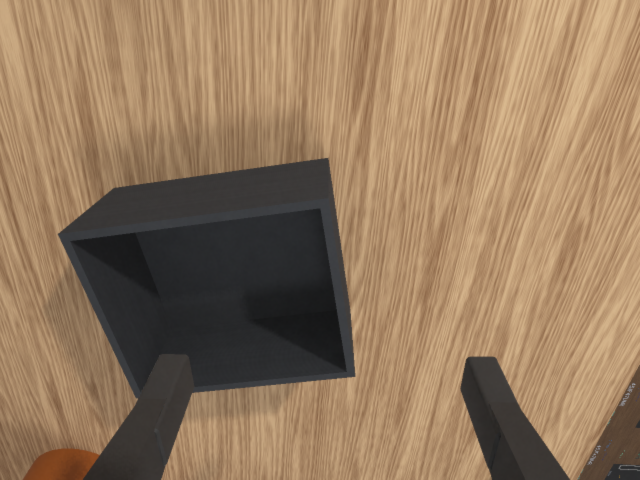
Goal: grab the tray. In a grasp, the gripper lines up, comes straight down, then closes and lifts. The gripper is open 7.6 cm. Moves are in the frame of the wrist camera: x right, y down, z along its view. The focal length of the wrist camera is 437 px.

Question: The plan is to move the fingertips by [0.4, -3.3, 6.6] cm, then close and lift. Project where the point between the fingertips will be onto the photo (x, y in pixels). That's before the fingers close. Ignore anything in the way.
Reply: [333, 250]

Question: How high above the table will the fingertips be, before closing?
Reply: 5.8 cm

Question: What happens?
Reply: The fingers miss it, and close on air.

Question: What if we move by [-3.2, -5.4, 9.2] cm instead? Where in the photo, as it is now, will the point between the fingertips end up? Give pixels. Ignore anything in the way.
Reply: [258, 206]

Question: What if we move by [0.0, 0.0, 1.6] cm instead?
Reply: [325, 357]

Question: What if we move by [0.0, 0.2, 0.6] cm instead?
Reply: [326, 373]

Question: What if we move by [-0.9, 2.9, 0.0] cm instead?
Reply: [295, 474]
